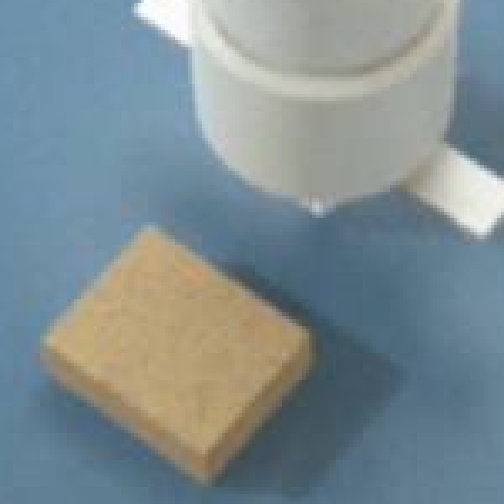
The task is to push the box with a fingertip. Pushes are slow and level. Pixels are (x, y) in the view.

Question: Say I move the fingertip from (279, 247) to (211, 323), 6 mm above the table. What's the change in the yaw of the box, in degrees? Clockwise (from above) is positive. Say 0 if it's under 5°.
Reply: 0
